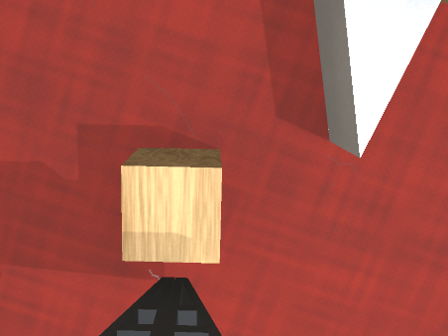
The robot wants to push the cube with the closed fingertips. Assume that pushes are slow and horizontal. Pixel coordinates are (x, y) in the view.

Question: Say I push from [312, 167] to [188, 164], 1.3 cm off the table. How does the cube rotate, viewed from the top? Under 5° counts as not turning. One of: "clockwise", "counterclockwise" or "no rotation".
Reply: counterclockwise

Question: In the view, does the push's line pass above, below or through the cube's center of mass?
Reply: Above it

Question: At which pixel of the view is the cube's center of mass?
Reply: [175, 199]
